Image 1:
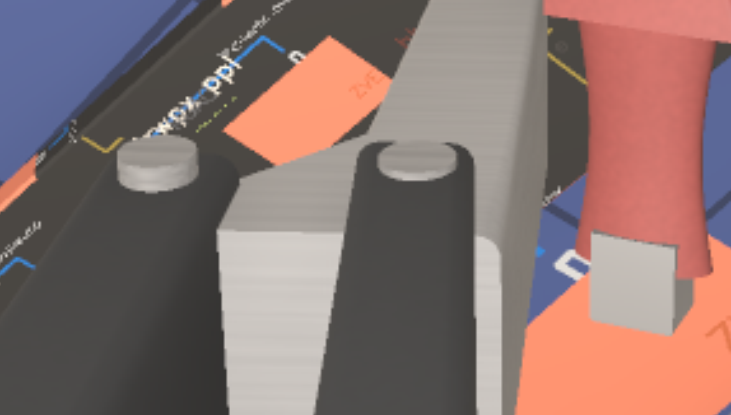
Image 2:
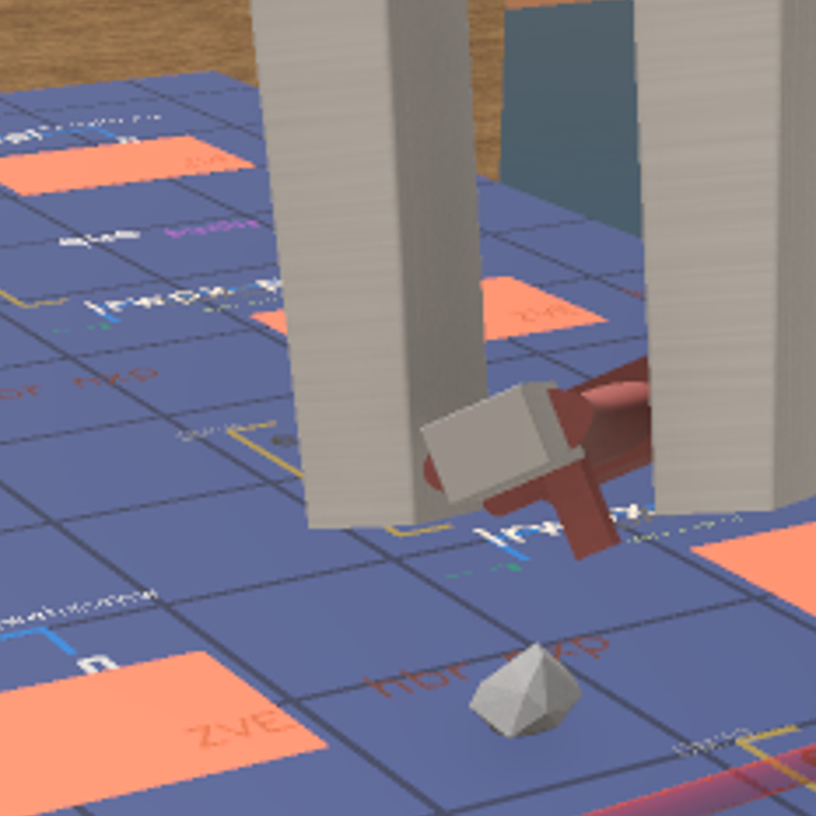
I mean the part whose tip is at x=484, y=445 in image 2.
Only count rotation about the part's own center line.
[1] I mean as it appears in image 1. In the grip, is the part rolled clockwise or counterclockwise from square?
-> Clockwise
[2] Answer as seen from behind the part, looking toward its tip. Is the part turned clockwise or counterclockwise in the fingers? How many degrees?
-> Clockwise, 19.7 deg
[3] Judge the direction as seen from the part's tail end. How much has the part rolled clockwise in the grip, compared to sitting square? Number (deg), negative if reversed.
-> 19.7
